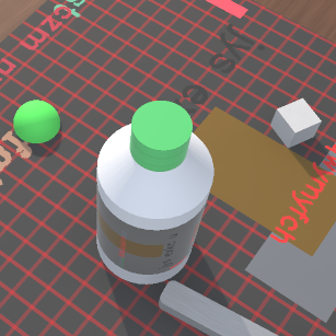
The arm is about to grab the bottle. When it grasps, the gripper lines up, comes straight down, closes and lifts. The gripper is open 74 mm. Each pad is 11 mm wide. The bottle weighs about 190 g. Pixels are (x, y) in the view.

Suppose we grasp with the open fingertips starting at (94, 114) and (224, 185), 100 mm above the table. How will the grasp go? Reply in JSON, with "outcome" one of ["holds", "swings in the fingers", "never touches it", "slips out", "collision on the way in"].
{"outcome": "holds"}
